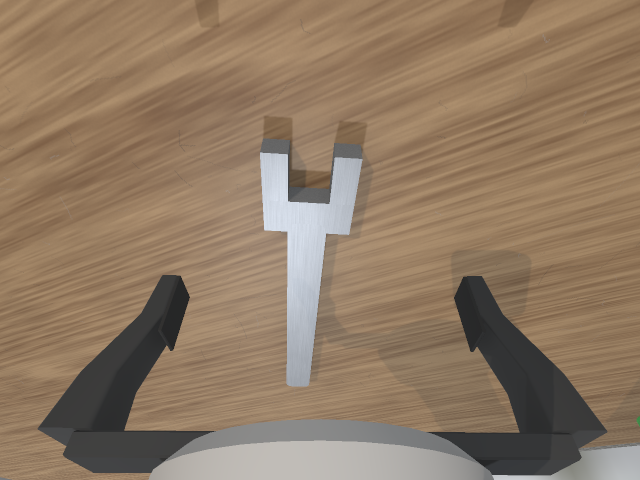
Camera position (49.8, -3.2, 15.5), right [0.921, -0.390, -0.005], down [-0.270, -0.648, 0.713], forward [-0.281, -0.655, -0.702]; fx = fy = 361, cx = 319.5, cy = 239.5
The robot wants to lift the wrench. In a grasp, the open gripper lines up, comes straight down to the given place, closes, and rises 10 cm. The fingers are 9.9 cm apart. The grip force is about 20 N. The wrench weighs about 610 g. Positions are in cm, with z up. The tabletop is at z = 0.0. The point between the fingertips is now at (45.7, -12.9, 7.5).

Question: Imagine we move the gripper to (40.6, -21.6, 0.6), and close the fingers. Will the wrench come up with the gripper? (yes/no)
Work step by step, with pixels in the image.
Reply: Open fingertips: (232, 294) and (374, 295)
Their height above the table: 0.6 cm
Way in: clear.
The fingers overlap it by 0.6 cm from their tips.
Width at the pads: 2.1 cm
Once gripped, the pads press on it head-on.
Weight: about 610 g
Center of mass: (303, 295), 0.0 cm horizontally from the middle of where it's gripped
The pads can hold that.
Answer: yes
